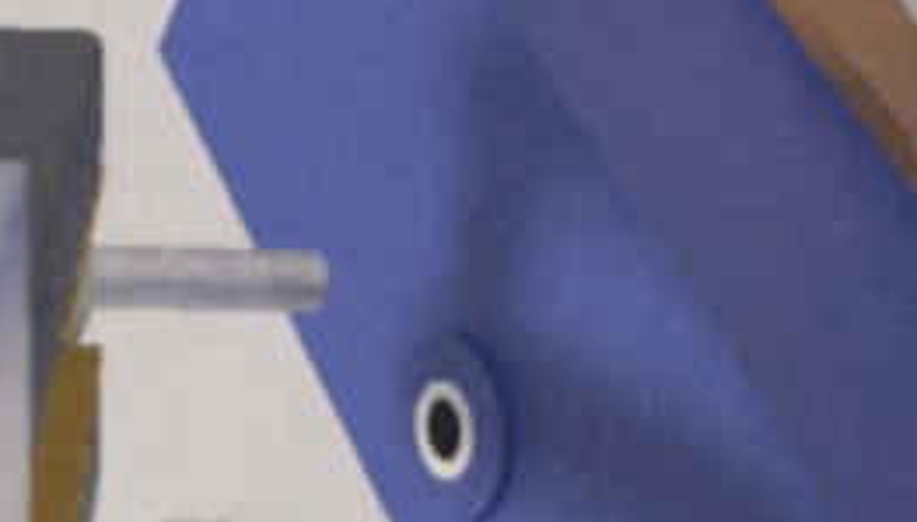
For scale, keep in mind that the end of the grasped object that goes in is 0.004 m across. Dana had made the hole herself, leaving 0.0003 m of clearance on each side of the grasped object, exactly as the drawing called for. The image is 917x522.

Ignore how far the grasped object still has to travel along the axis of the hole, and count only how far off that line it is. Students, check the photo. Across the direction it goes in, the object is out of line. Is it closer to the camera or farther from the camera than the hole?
Closer
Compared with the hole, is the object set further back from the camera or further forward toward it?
Further forward
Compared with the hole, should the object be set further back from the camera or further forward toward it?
Further back
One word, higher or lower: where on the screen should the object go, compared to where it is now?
lower
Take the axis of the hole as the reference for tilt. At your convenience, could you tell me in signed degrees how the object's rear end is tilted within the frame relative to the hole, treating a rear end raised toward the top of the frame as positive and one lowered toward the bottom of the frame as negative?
+4°
